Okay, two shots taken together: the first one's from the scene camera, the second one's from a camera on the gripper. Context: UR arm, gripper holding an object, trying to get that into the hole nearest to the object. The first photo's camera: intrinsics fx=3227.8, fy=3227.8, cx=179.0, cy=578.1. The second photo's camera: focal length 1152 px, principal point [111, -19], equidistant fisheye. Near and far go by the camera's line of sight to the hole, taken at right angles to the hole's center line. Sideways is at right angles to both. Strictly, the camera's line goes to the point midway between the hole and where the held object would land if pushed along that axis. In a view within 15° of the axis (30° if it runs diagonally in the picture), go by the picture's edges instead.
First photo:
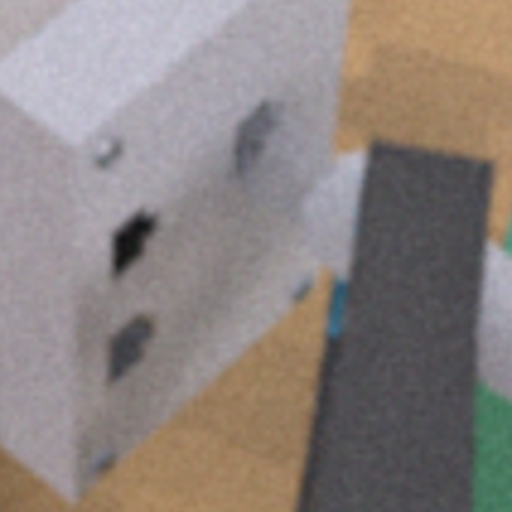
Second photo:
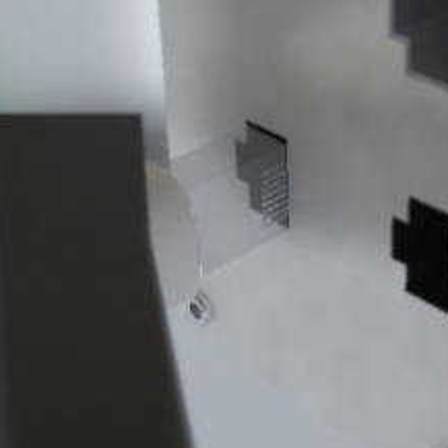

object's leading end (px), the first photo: [250, 142]
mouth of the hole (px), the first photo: [251, 138]
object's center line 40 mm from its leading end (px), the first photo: [469, 299]
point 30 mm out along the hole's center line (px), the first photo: [413, 259]
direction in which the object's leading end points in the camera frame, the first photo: [-0.74, -0.58, 0.35]
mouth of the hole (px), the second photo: [267, 174]
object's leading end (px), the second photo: [269, 177]
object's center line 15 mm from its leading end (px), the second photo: [166, 228]
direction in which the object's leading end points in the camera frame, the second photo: [0.82, -0.28, 0.50]
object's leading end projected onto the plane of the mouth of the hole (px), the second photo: [271, 176]
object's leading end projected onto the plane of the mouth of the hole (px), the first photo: [248, 141]
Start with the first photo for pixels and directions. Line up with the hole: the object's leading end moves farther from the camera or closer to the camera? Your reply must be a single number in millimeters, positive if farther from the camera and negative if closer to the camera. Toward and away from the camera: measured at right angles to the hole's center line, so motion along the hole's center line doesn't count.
0.4
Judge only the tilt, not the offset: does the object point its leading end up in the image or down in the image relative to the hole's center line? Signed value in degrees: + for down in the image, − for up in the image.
1
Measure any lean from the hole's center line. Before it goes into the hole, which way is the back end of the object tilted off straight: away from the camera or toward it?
The back end is tilted 2° toward the camera.
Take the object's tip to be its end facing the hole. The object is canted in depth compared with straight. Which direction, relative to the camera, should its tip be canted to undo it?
Toward the camera
